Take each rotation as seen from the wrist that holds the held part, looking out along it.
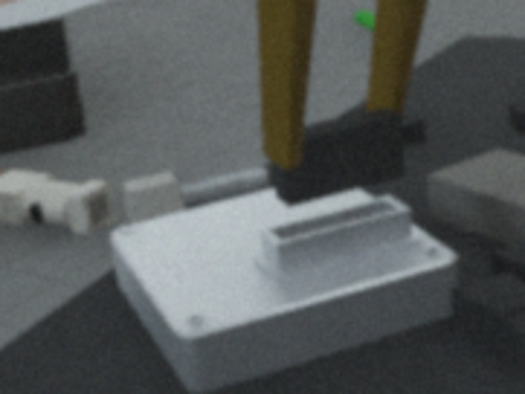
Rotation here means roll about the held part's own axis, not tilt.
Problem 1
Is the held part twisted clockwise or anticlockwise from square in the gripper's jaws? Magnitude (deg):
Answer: 22 deg clockwise
